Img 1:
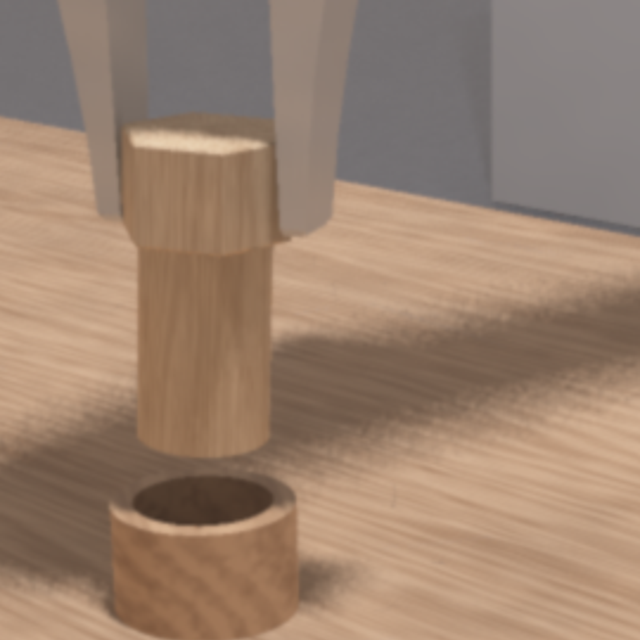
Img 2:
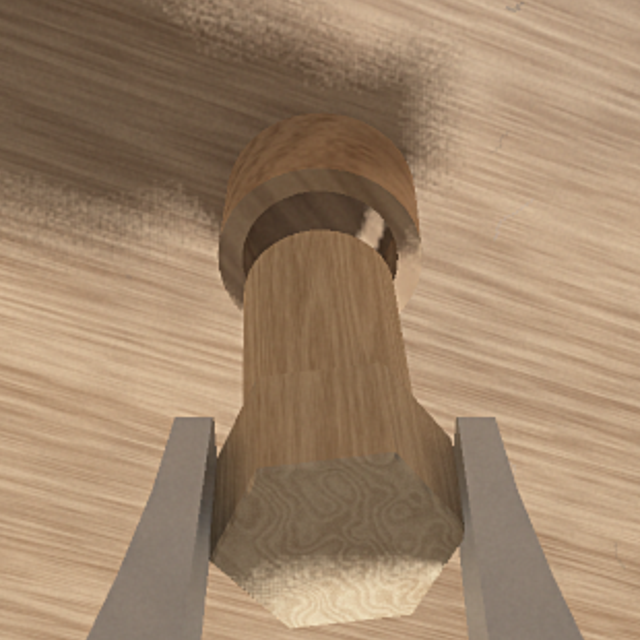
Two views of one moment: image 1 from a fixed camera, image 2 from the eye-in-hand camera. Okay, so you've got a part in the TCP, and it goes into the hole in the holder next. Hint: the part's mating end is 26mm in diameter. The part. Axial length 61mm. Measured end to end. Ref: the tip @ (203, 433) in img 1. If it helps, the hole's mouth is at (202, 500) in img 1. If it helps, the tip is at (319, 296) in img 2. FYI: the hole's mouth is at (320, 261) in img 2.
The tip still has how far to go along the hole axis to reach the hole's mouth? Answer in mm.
13.7 mm
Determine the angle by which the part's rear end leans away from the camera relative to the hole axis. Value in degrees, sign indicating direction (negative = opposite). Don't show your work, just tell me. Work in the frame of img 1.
-1.3
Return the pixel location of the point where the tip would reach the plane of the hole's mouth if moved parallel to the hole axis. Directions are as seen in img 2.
(320, 255)
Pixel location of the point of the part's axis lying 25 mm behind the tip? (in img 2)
(326, 383)
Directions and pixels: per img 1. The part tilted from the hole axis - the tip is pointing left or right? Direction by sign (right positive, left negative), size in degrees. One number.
-2.7
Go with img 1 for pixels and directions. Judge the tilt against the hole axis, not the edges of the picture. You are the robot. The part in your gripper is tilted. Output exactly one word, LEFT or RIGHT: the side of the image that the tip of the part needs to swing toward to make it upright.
RIGHT
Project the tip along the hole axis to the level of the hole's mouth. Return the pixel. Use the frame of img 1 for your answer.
(205, 498)
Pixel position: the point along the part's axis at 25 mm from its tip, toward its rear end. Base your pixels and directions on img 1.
(204, 313)
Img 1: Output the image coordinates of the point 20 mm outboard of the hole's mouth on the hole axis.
(199, 405)
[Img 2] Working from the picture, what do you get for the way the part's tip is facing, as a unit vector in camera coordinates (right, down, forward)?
[-0.05, -0.63, 0.78]
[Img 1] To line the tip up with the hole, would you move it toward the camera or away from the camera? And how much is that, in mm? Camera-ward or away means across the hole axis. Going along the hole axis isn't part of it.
toward, 1.0 mm
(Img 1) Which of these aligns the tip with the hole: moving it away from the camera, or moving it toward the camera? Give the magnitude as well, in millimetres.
toward, 1.0 mm
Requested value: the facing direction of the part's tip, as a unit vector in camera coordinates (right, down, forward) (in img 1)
[0.01, 0.95, 0.30]
